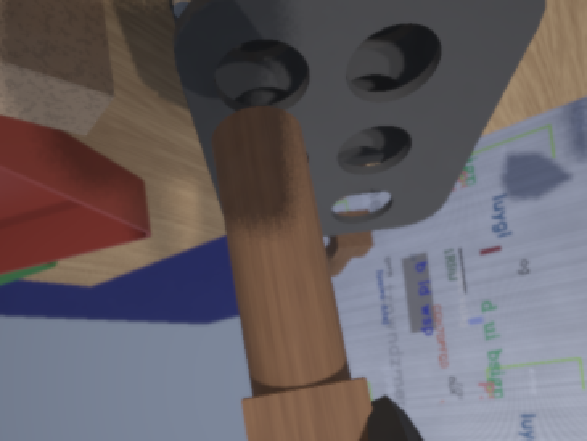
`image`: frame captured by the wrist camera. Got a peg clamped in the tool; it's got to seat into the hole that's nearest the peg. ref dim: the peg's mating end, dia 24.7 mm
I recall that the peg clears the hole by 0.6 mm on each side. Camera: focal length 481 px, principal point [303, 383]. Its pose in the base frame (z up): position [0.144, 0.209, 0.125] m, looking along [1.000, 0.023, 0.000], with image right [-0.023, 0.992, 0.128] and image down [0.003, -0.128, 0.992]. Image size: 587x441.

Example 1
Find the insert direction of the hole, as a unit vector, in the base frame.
[0.18, 0.00, -0.98]
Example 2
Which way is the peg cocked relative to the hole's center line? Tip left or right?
left
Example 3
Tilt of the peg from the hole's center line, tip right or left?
left
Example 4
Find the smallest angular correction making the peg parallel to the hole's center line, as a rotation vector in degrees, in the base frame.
[3, 0, 0]
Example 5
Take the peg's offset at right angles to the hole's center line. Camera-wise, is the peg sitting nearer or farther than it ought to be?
farther
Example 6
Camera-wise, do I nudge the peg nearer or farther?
nearer
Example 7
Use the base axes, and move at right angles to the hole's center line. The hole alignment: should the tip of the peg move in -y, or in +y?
+y
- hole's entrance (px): [262, 81]
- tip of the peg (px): [257, 140]
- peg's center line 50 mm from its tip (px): [288, 315]
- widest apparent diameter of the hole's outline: 96 px
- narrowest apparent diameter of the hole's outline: 76 px
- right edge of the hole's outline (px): [309, 75]
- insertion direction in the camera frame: [-0.13, -0.98, 0.18]
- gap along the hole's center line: 15.2 mm
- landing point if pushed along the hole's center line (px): [251, 91]
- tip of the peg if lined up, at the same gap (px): [269, 131]
